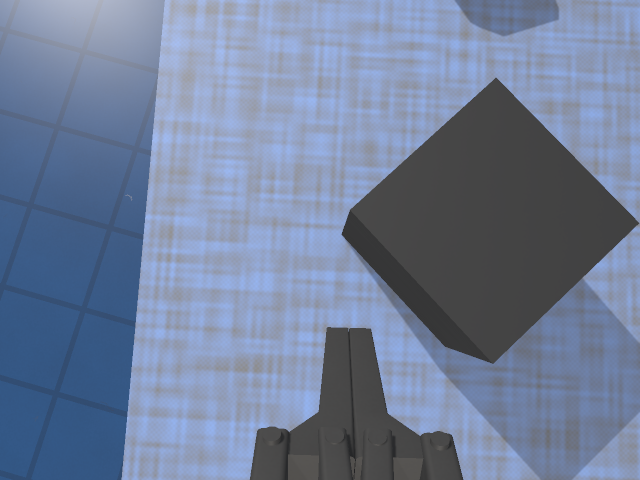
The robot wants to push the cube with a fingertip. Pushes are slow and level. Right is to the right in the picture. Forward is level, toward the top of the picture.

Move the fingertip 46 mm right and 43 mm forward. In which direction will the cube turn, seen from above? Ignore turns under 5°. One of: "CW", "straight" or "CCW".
straight

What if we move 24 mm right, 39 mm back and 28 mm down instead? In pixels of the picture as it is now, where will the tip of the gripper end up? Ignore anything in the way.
[408, 451]

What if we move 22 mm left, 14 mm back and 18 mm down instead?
[283, 386]

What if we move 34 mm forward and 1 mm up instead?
[347, 244]

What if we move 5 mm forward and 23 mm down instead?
[344, 330]

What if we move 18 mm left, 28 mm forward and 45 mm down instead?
[296, 271]
